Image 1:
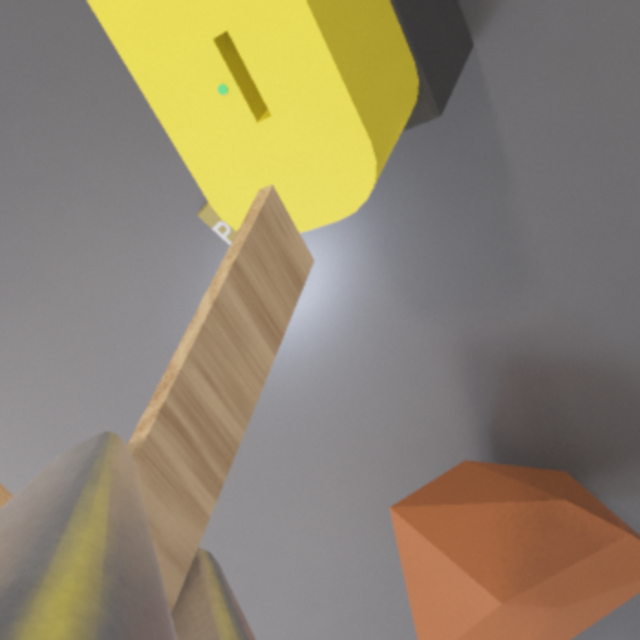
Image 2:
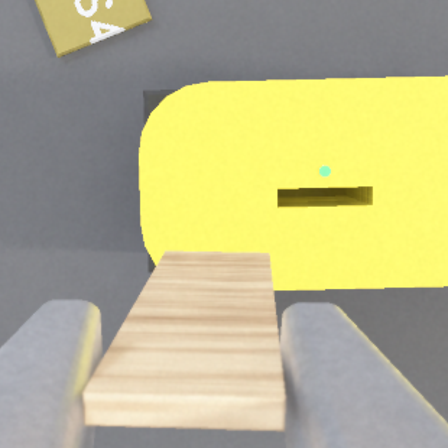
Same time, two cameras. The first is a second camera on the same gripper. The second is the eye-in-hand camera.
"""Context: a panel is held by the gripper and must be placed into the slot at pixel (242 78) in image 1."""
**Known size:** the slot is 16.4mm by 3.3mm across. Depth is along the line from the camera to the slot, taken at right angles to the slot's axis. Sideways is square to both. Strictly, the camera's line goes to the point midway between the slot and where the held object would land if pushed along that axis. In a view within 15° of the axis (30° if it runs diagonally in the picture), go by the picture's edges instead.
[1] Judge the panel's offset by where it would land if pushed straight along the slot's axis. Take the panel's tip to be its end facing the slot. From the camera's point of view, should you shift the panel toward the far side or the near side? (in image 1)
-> The near side
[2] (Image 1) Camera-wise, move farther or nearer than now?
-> Nearer
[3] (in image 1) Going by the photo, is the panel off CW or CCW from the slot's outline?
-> It's off 2° CW.
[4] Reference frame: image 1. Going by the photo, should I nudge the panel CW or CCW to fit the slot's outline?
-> Nudge it 2° CCW.
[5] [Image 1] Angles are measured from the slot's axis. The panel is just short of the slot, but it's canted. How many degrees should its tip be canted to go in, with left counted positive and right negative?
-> -4°
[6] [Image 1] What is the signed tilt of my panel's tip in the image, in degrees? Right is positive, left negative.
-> -4°
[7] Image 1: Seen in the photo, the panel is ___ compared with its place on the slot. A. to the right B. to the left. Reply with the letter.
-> A
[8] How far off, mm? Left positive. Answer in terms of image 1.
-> -20.7 mm
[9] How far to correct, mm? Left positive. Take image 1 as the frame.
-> 20.7 mm
